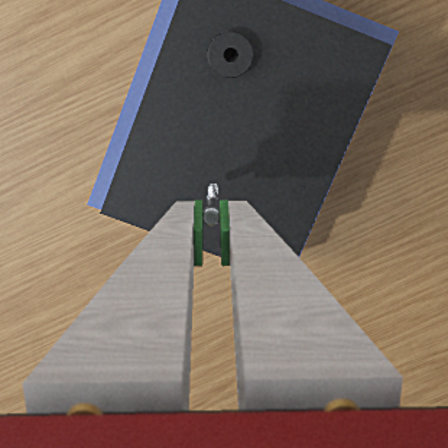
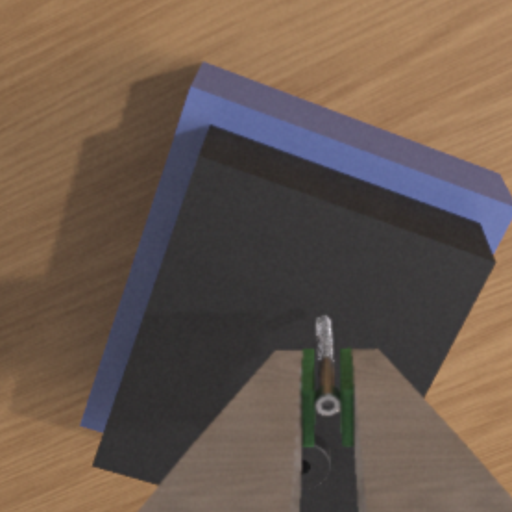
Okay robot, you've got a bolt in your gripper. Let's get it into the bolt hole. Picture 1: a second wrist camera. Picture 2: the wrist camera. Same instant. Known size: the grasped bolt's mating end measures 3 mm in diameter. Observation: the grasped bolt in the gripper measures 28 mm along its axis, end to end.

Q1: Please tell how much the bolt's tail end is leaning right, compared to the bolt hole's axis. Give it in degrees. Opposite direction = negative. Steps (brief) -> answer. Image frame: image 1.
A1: Leading end at (213, 188)
20 mm back along its center line: (211, 208)
If it were straight, that would be at (214, 209)
The difference has a component of 2.1 px left
At about 3.75 px/mm, that's 2.1 / 3.75 = 0.6 mm
Its tail end leans asin(0.6 / 20) = 2° that way, so its leading end points right
So: -2
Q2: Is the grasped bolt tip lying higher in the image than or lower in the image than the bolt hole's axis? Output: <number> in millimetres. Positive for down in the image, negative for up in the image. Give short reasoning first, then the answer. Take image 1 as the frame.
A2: Leading end at (213, 188), bolt hole at (230, 54)
Gap along the axis ≈ 2.5 mm
Pushed straight in, it lands at (213, 185)
Its miss has a component of 130.6 px down in the image
Scale that way ≈ 3.31 px/mm
Offset = 130.6 / 3.31 = 39.5 mm
So: 39.5
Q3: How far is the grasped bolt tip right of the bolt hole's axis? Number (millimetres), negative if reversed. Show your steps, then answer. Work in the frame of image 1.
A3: Leading end at (213, 188), bolt hole at (230, 54)
Gap along the axis ≈ 2.5 mm
Pushed straight in, it lands at (213, 185)
Its miss has a component of 17.1 px left
Scale that way ≈ 3.36 px/mm
Offset = 17.1 / 3.36 = 5.1 mm
So: -5.1
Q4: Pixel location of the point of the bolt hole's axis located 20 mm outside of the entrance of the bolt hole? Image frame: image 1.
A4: (233, 59)
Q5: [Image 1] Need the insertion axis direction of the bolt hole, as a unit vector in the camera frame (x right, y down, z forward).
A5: [-0.01, -0.19, 0.98]
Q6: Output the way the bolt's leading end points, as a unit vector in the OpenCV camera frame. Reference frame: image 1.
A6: [0.02, -0.17, 0.98]
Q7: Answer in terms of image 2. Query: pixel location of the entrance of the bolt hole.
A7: (301, 467)
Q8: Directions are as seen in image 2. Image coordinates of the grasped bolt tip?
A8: (323, 321)
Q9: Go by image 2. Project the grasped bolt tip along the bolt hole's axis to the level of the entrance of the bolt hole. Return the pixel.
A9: (323, 315)
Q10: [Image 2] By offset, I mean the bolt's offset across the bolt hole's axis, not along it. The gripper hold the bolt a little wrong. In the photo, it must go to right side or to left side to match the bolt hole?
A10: Left side
